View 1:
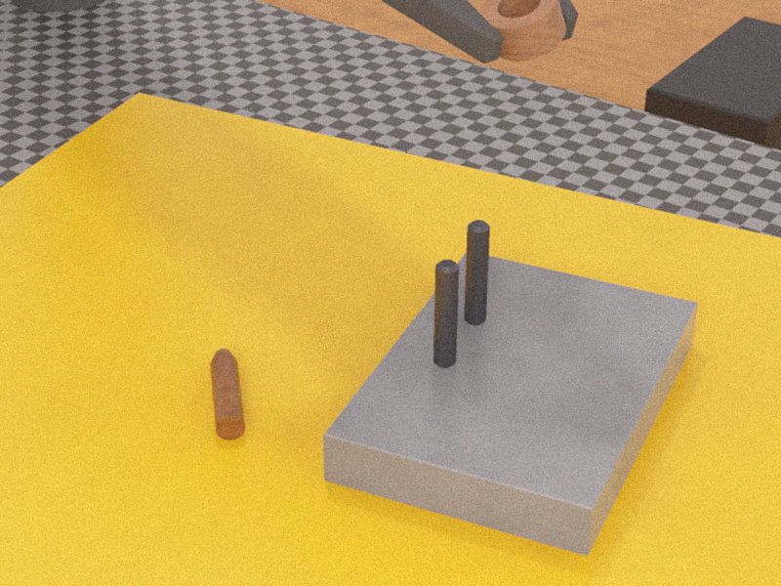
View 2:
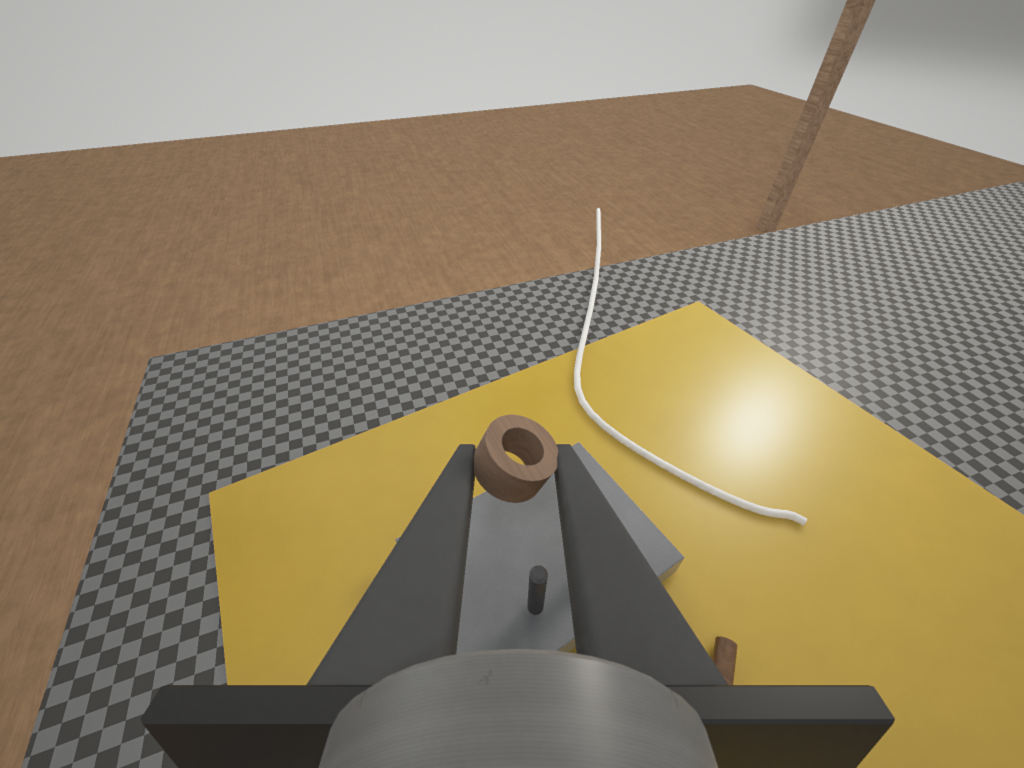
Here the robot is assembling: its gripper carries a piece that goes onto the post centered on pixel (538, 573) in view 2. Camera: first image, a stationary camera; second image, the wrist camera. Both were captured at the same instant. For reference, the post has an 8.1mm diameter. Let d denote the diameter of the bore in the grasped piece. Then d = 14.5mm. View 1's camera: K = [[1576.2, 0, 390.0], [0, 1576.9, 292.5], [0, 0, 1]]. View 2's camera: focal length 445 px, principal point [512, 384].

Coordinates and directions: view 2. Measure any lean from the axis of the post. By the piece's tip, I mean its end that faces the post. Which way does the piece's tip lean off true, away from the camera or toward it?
Toward
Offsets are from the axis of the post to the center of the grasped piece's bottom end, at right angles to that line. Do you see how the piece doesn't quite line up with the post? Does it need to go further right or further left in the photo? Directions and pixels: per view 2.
It needs to go further right.
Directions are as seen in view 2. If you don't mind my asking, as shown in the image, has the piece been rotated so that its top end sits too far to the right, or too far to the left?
Its top end sits 22° too far to the right.
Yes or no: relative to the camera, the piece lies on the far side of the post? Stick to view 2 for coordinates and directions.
Yes
